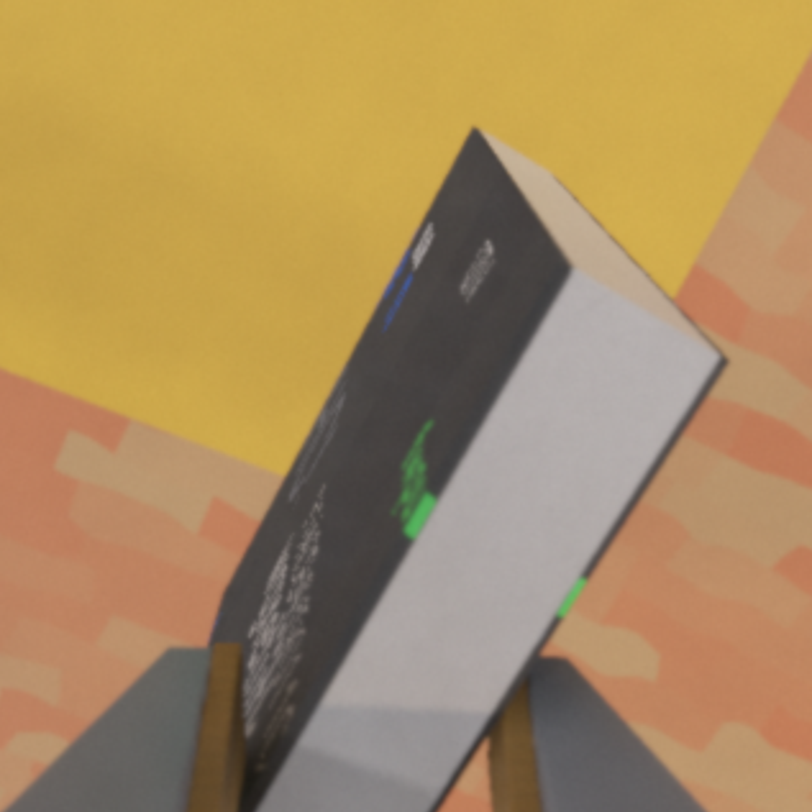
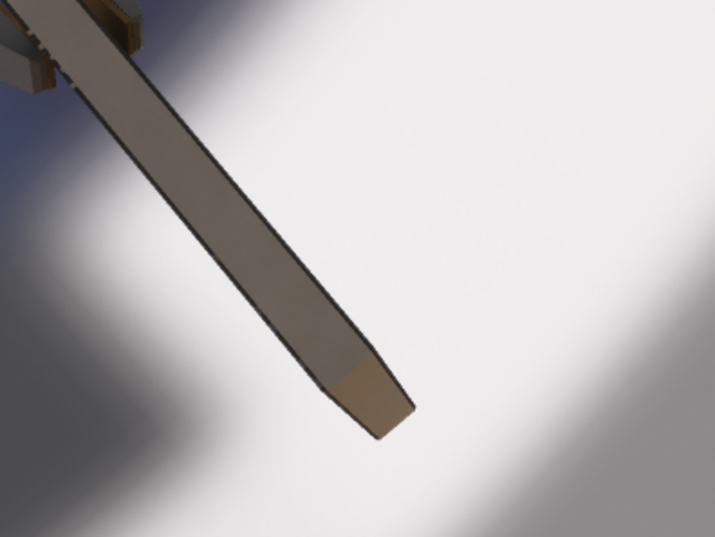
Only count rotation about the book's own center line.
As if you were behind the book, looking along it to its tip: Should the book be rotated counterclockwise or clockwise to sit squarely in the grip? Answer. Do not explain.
counterclockwise
